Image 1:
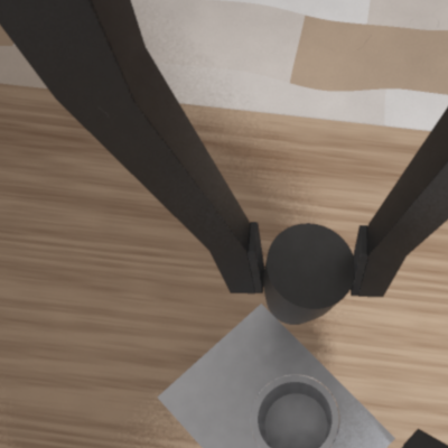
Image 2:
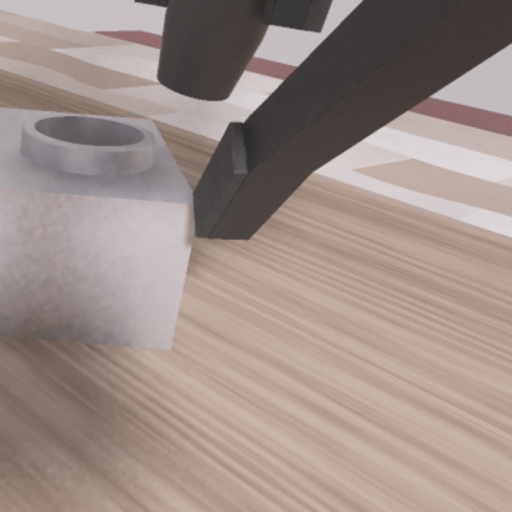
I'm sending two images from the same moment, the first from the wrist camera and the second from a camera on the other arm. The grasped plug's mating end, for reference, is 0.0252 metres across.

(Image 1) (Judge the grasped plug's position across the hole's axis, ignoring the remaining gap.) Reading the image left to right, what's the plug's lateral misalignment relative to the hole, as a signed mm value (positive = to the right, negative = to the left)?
-0.7 mm
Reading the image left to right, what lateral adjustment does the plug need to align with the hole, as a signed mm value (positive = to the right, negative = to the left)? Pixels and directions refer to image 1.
+0.7 mm
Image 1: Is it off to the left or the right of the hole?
left
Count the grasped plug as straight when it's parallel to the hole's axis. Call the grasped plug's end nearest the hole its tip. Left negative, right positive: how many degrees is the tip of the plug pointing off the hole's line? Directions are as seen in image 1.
-11°
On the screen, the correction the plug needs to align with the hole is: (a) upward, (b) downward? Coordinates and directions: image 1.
(b) downward
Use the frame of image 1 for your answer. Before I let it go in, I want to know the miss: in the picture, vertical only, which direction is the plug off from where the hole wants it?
Up
